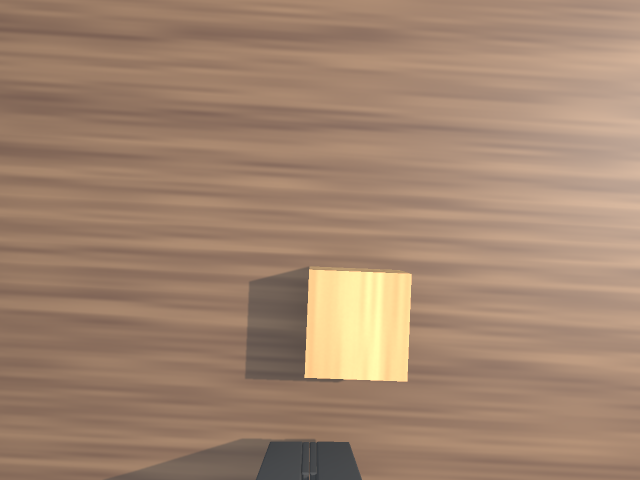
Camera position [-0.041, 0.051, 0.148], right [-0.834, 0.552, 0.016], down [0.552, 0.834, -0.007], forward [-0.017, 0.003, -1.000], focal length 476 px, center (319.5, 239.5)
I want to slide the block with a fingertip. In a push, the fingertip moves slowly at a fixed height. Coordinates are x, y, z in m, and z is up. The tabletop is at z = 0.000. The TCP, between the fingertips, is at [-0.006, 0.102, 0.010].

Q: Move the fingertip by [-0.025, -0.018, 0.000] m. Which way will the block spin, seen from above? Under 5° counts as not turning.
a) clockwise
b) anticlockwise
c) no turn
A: c
